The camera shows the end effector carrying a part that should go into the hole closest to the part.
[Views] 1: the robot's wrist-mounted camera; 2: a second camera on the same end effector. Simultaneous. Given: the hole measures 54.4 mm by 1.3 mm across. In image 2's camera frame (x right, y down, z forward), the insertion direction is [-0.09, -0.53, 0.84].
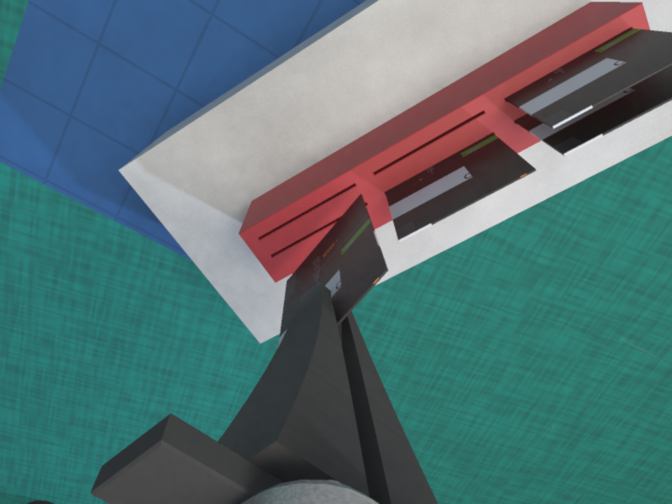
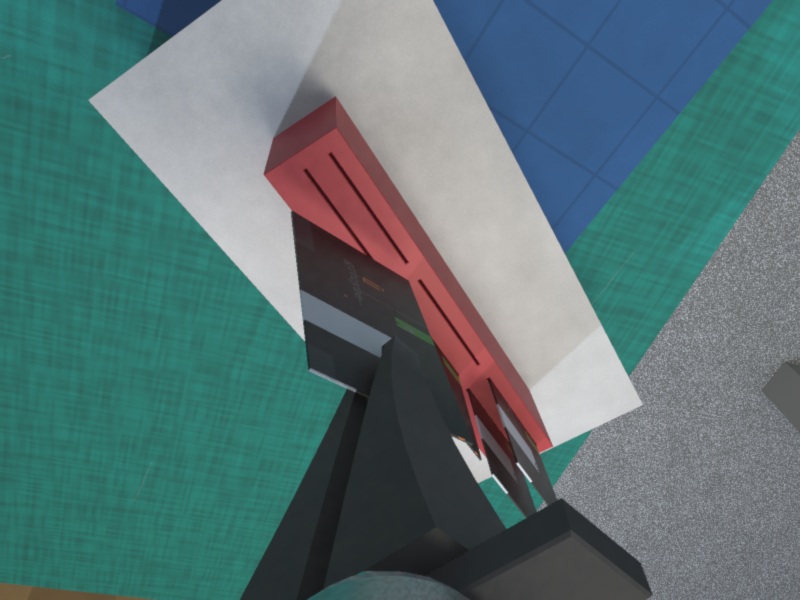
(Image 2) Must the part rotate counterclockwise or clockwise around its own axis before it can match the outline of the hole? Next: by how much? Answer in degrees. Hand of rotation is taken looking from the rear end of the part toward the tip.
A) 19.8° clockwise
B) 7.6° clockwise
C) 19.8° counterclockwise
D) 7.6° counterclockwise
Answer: A

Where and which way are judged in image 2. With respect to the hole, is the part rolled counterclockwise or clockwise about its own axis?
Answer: Counterclockwise

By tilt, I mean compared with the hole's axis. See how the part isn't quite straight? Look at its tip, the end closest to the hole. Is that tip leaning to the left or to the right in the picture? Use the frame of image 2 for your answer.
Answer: Left

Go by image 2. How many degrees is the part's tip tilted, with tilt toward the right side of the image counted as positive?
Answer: -5.8°

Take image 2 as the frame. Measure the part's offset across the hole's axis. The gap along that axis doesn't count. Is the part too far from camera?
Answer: Yes

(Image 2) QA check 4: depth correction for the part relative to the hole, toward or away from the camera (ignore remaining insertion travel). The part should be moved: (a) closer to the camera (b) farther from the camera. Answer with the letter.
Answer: a

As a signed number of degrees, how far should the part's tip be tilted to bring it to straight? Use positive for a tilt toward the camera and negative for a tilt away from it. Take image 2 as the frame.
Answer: -1.9°

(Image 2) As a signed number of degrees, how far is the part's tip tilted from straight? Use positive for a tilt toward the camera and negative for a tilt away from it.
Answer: +1.9°

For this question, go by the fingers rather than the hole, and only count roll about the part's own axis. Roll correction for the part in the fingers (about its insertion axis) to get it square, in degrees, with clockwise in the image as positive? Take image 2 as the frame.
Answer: 6.6°

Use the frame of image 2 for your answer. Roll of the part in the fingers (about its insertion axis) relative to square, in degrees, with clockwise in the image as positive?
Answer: -6.6°
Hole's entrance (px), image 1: (317, 230)
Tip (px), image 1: (323, 239)
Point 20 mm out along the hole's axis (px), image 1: (316, 249)
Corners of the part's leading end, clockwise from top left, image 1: (358, 195), (360, 197), (289, 279), (288, 278)
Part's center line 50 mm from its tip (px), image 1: (325, 284)
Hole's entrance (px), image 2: (346, 226)
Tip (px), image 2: (352, 248)
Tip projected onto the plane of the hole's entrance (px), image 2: (351, 232)
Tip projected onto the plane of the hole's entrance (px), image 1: (323, 227)

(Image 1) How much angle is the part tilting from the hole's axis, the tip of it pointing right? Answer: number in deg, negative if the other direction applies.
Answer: -1.5

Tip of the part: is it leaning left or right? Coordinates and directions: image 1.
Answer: Left.
